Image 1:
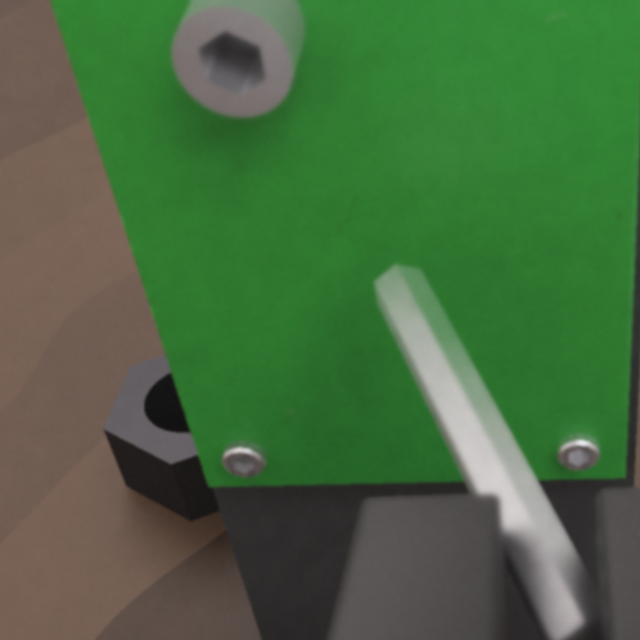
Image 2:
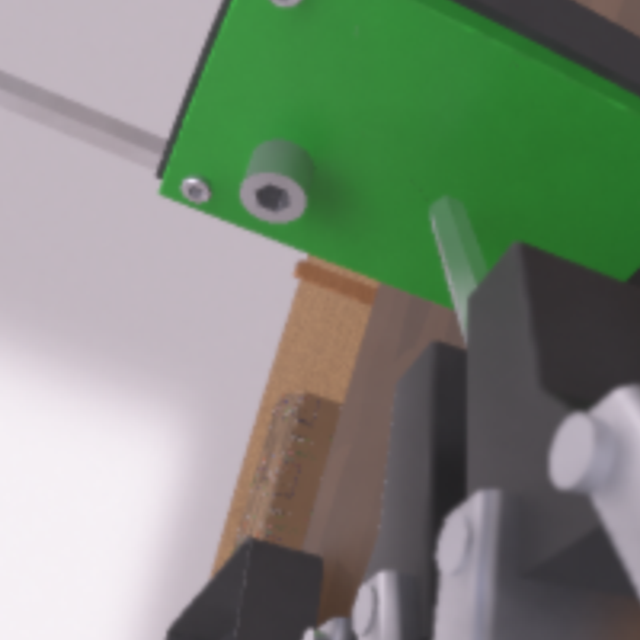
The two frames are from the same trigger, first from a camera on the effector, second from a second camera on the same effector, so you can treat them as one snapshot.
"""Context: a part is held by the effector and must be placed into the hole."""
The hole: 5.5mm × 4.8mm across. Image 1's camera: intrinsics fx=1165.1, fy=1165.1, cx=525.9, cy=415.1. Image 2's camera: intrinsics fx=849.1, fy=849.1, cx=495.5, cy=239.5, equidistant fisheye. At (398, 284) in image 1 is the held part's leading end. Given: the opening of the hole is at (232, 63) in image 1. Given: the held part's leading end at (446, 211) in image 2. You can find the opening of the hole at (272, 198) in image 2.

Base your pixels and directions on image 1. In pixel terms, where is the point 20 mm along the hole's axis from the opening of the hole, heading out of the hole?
(178, 208)
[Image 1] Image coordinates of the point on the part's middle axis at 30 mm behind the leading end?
(519, 518)
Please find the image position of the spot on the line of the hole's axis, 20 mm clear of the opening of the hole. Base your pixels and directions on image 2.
(241, 310)
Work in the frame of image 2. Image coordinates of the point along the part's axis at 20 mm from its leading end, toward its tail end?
(470, 284)
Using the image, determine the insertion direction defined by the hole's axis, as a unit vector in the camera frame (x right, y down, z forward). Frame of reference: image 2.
[0.01, -0.71, 0.70]
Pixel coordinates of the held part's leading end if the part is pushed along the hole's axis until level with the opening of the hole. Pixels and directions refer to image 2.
(446, 207)
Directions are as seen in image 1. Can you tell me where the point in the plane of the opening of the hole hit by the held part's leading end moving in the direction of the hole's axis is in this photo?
(398, 278)
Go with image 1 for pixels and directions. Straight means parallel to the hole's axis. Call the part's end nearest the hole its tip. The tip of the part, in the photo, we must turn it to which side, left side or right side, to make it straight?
right
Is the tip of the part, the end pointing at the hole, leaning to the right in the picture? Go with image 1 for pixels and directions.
No
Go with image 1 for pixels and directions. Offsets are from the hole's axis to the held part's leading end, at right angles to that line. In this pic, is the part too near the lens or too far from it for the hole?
Too far
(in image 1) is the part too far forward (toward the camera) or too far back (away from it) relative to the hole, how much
too far back, 16.6 mm
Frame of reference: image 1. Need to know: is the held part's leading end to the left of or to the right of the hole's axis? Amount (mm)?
Right, 17.3 mm
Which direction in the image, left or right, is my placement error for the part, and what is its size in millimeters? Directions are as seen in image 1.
Right, 17.3 mm
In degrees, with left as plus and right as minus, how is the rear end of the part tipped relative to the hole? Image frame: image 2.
-7°
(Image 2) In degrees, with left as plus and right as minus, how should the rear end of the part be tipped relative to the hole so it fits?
+7°
